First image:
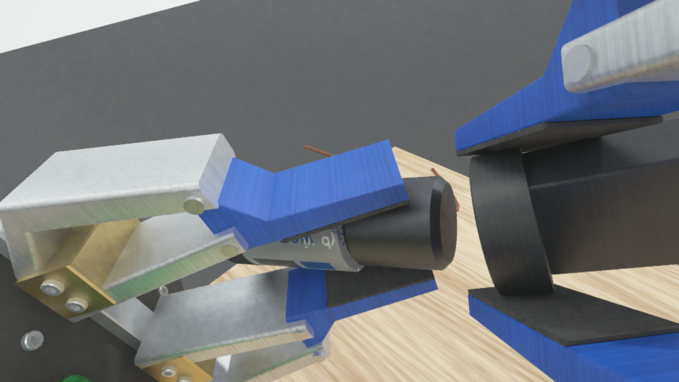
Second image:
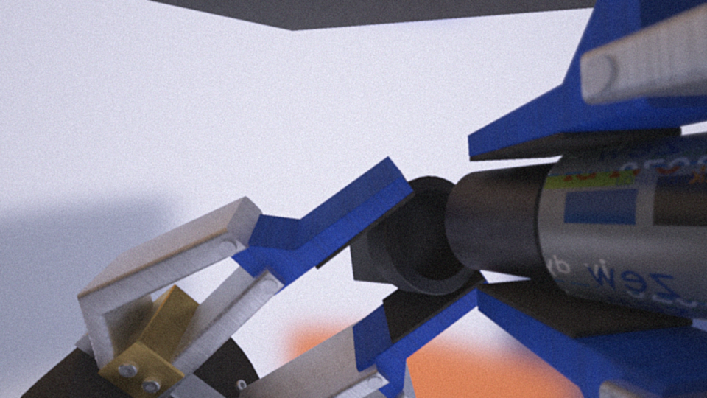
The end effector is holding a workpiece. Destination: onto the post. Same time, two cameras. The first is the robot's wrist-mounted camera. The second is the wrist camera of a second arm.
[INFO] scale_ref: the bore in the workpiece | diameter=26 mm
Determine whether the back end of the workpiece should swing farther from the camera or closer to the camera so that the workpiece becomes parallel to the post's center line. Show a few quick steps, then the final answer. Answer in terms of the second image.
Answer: Leading end at (437, 233)
30 mm back along its center line: (385, 239)
If it were straight, that would be at (377, 229)
The difference has a component of 8.3 px farther from the camera
At about 2.31 px/mm, that's 8.3 / 2.31 = 3.6 mm
Its back end leans asin(3.6 / 30) = 7° that way, so its leading end points closer to the camera
Final answer: closer

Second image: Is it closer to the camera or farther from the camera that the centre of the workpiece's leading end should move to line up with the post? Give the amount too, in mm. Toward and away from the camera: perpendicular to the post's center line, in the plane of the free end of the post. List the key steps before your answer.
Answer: The second image: leading end at (437, 233), post at (474, 220)
The first image: leading end at (488, 224), post at (449, 222)
Let g be the gap along the axis, d the offset away from the second image's camera, and s the offset downward in the second image
s ≈ 4.3 mm
In the second image it looks 10.2 mm out along the axis: 0.75 g - 0.66 d + 0.02 s = 10.2
In the first image it looks 9.0 mm out along the axis: 0.98 g + 0.12 d - 0.17 s = 9.0
Solving: g = 10.4 mm, d = -3.5 mm
Final answer: farther, 3.5 mm

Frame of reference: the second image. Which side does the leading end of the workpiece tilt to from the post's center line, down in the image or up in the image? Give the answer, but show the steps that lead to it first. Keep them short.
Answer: Leading end at (437, 233)
30 mm back along its center line: (385, 239)
If it were straight, that would be at (377, 229)
The difference has a component of 10.0 px down in the image
At about 2.83 px/mm, that's 10.0 / 2.83 = 3.5 mm
Its back end leans asin(3.5 / 30) = 7° that way, so its leading end points up in the image
Final answer: up
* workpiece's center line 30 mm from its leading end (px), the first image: (641, 200)
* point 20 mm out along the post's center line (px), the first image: (532, 222)
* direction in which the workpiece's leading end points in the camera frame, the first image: [-0.85, 0.21, 0.48]
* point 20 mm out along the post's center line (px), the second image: (424, 218)
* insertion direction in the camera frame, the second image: [0.51, -0.03, -0.86]
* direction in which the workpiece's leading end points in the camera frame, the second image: [0.41, -0.15, -0.90]
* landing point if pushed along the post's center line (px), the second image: (465, 235)
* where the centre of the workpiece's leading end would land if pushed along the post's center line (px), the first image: (444, 224)
